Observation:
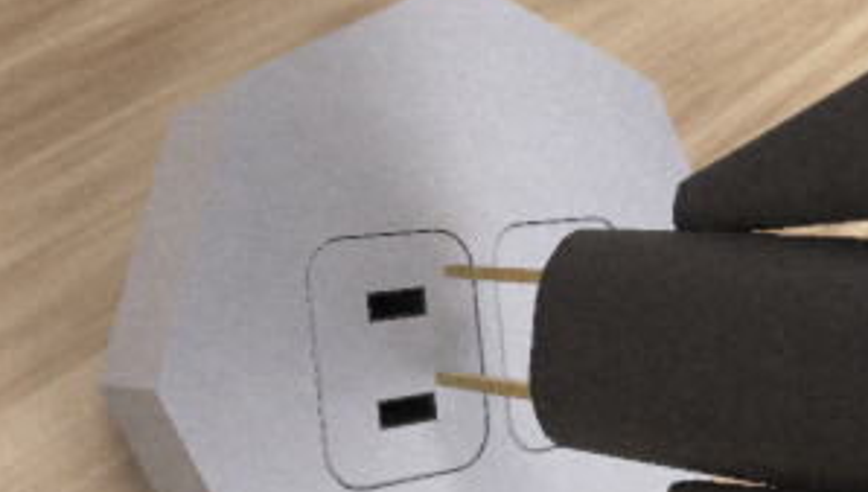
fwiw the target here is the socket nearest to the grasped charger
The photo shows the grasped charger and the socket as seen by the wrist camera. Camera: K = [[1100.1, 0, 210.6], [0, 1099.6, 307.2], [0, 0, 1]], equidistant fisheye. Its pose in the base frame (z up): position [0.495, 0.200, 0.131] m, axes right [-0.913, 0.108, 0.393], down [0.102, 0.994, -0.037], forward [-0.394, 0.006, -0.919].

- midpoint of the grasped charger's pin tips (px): (455, 325)
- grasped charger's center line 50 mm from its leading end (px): (852, 368)
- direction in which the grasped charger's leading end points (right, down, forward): [-0.58, -0.07, 0.81]
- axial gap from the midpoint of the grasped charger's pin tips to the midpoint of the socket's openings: 2.6 mm
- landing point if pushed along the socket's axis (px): (443, 326)
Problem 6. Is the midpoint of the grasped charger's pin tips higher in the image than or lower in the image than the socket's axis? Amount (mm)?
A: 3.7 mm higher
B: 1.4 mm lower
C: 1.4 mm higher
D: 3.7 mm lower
A
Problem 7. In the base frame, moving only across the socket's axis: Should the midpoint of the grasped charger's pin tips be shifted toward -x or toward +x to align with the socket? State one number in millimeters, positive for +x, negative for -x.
6.3
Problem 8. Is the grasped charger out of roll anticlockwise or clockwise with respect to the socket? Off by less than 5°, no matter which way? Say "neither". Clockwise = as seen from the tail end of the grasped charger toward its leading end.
clockwise
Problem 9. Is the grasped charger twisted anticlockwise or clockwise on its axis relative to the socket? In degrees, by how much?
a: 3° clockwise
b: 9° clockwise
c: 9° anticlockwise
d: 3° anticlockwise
b
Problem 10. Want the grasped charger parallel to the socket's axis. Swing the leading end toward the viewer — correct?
no
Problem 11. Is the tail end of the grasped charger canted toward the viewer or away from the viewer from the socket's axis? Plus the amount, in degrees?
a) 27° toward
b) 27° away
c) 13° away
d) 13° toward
c
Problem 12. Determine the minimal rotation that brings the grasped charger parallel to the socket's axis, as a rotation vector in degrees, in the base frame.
[7, 12, 0]
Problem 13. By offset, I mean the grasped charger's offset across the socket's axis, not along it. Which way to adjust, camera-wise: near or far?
Near.
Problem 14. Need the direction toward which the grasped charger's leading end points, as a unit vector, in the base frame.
[0.21, -0.13, -0.97]
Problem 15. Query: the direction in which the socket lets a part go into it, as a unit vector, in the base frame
[0.00, 0.00, -1.00]
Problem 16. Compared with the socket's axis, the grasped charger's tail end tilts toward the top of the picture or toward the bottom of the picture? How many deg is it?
down, 6°
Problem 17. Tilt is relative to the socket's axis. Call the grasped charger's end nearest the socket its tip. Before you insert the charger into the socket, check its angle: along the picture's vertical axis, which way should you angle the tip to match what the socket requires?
Down
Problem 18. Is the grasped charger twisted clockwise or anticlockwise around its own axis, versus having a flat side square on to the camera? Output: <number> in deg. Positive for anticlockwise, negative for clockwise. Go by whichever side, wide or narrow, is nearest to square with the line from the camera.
2
